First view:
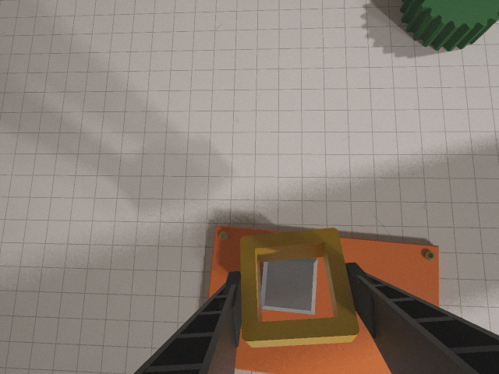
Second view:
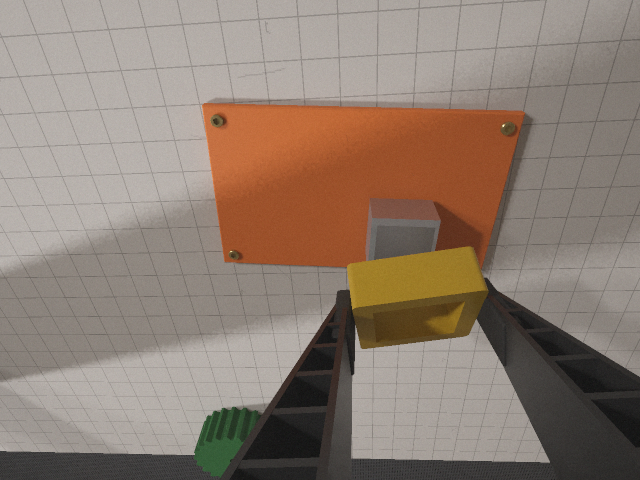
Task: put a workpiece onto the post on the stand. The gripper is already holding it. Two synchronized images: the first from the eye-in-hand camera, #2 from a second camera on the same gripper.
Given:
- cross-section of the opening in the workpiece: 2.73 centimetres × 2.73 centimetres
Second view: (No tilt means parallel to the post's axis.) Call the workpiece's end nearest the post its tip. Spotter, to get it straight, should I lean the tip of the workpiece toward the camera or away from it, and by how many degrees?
Away from the camera, 26°

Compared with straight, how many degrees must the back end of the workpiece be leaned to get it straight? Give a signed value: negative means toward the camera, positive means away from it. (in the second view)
-26°

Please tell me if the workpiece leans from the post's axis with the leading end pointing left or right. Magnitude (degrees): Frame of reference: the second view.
0°

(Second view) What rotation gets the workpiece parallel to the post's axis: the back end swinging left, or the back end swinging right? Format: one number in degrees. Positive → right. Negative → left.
0

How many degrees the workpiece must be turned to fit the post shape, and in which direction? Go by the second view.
10° clockwise

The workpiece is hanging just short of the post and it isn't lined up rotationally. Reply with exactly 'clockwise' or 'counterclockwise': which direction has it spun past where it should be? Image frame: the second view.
counterclockwise
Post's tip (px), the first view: (289, 284)
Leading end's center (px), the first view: (294, 291)
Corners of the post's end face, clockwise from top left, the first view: (268, 258), (313, 262), (311, 310), (264, 305)
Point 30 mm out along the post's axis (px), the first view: (294, 295)
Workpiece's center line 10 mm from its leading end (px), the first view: (293, 284)
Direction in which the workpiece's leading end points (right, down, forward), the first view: [0.15, 0.57, 0.81]
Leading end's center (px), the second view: (407, 282)
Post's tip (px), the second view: (402, 250)
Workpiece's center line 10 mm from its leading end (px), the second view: (413, 309)
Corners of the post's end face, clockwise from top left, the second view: (377, 225), (435, 227), (426, 274), (372, 271)
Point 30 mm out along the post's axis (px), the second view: (414, 301)
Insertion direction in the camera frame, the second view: [0.06, -0.53, 0.85]
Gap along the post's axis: 20 mm
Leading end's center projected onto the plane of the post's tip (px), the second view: (400, 250)
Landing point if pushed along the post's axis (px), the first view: (291, 284)

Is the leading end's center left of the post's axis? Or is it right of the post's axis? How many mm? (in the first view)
Right, 1 mm

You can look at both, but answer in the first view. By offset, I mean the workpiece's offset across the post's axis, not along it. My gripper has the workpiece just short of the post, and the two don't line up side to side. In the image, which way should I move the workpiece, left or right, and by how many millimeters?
Left, 1 mm
